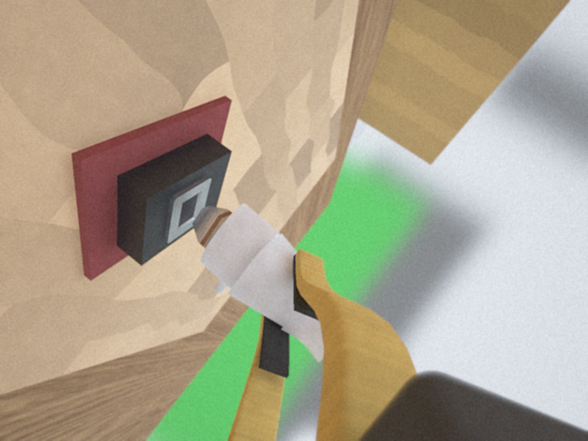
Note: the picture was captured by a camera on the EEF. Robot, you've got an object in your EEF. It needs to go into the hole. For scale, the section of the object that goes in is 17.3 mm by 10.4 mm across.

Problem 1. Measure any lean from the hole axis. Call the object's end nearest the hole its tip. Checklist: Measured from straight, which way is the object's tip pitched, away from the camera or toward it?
The tip is pitched 5° toward the camera.
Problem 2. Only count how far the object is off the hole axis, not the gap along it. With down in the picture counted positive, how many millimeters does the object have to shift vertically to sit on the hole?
1.9 mm
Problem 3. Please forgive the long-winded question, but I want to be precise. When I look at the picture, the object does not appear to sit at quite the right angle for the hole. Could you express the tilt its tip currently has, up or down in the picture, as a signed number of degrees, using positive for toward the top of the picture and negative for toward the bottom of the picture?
+4°
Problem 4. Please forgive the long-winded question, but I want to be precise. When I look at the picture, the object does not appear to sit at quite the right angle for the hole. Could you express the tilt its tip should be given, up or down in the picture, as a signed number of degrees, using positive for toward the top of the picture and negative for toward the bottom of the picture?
-4°
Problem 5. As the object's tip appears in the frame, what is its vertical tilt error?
Tip tilted up
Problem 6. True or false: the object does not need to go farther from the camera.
False
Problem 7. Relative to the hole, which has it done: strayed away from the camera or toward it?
toward
